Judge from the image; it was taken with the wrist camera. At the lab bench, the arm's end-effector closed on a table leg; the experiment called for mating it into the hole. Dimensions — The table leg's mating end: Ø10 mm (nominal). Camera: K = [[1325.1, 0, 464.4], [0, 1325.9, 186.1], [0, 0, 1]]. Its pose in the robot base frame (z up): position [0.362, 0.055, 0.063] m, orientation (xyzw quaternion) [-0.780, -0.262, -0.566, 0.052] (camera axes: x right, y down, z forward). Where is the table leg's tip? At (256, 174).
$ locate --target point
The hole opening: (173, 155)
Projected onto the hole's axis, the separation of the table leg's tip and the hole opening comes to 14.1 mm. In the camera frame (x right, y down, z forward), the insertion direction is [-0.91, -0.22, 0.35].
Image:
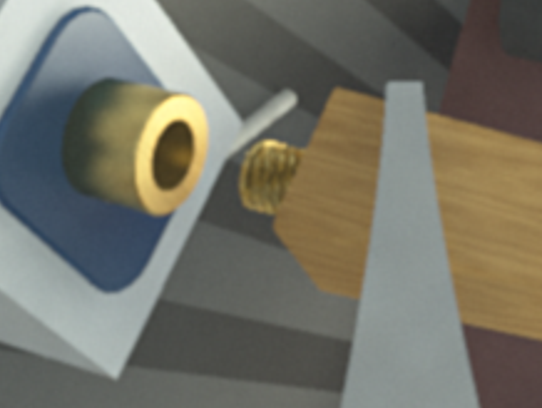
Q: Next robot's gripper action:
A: It's lined up and straight, so push it straight in.

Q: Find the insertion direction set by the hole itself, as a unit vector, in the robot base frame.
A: [0.00, 0.00, -1.00]

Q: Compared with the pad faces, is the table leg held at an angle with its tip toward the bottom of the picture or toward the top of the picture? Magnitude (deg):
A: 0°

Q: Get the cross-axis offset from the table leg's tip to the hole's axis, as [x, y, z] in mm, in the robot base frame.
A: [0.3, -0.2, 0.0]

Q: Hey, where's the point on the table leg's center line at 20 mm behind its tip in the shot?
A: (384, 205)

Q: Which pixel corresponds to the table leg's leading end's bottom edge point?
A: (248, 207)

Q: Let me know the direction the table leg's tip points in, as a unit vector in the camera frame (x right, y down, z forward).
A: [-0.91, -0.22, 0.34]

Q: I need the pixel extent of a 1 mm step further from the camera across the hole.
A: 3.9

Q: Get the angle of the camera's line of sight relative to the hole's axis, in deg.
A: 57

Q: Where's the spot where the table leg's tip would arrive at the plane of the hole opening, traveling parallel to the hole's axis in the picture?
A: (173, 153)
